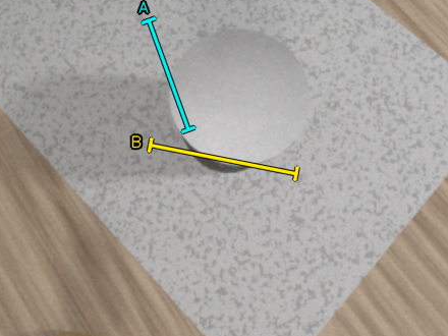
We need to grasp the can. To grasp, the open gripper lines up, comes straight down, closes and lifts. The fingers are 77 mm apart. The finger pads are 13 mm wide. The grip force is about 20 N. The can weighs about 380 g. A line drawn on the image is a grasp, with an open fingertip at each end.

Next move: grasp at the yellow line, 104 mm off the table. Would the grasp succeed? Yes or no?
No
